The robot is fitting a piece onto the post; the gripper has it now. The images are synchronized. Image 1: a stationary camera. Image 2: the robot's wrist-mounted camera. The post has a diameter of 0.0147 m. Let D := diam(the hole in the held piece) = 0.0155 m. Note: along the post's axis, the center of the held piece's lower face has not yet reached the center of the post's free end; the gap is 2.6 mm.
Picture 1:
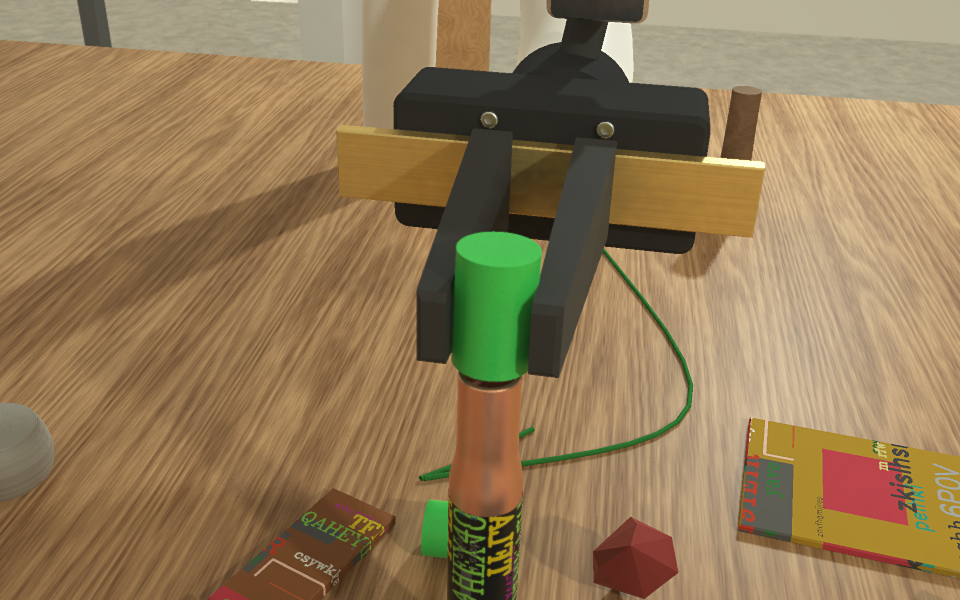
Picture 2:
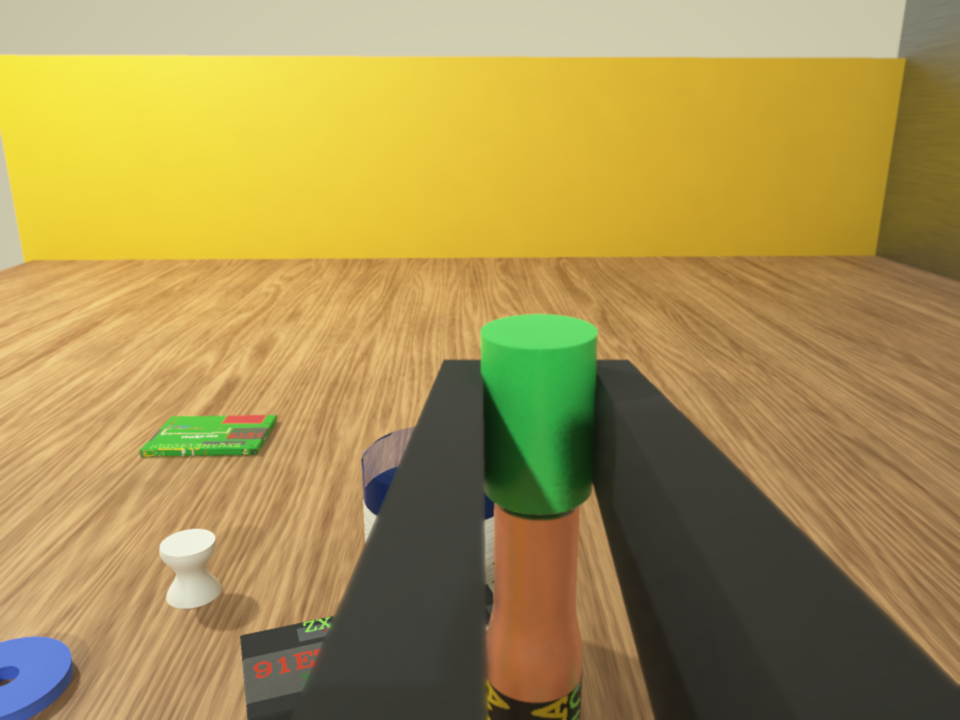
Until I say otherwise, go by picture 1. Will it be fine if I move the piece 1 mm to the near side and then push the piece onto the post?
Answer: No. Swing the piece's rear end 2° to the near side, pivoting on its lower end. Then make that move, and push it straight on.
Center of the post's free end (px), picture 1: x=490, y=372
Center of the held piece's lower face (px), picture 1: x=491, y=360
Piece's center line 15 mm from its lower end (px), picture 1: x=495, y=301
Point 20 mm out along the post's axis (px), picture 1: x=493, y=295
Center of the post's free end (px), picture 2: x=537, y=497
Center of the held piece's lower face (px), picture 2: x=537, y=487
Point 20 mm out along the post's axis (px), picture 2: x=539, y=387
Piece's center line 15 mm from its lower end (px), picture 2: x=538, y=405
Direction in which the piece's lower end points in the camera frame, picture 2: [0.02, 0.94, 0.34]
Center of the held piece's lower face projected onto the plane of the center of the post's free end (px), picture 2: x=537, y=500
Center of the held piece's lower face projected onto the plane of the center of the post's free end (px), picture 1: x=491, y=370

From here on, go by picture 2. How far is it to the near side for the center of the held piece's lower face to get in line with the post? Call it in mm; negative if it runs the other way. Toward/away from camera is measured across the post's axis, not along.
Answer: -1

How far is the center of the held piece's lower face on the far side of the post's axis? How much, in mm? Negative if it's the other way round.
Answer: -1
